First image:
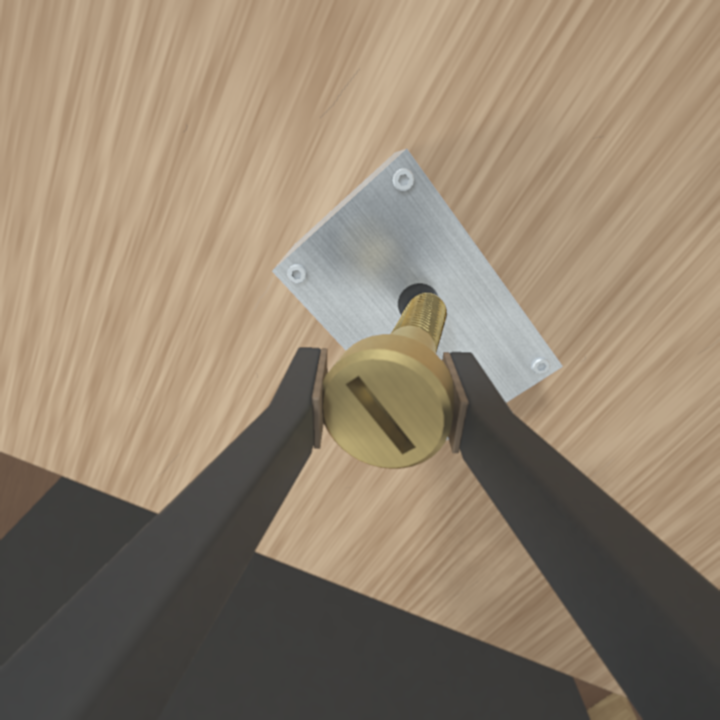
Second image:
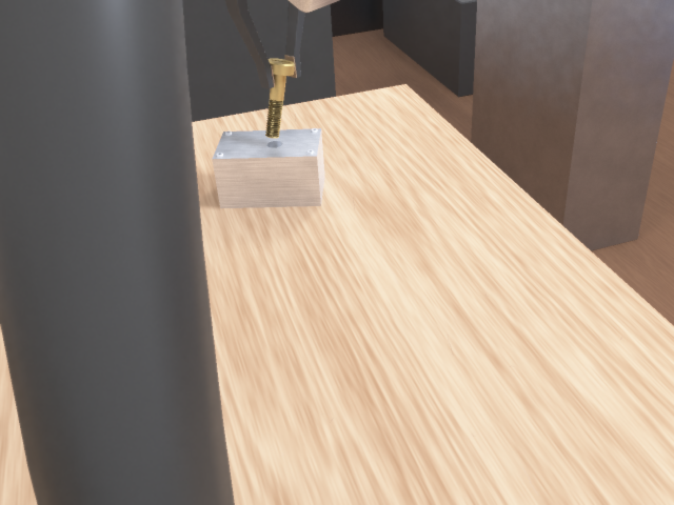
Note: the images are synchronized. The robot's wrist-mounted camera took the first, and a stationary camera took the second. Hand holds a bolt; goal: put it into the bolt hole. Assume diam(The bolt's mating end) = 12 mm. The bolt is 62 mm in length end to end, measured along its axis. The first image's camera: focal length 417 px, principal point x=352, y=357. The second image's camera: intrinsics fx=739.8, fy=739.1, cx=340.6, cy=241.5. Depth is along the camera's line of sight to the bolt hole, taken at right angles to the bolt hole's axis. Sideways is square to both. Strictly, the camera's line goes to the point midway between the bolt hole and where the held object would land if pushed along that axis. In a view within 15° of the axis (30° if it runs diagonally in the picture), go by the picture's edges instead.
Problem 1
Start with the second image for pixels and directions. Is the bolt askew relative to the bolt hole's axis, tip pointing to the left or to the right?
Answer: left
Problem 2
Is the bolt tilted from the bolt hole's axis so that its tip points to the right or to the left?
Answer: left
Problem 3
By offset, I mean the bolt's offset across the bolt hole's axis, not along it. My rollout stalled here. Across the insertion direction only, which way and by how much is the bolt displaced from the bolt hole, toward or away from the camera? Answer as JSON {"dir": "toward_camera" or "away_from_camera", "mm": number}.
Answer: {"dir": "toward_camera", "mm": 1.0}
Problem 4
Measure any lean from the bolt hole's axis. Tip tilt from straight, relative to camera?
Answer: 8° toward the camera.
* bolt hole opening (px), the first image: x=418, y=303
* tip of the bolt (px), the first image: x=427, y=311
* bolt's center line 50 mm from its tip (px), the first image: x=394, y=385
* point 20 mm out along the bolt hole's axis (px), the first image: x=427, y=326
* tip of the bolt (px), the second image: x=272, y=136
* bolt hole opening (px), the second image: x=274, y=144
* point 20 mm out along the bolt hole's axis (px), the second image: x=272, y=122
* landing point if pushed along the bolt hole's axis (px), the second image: x=273, y=145
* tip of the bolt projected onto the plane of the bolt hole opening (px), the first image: x=423, y=303
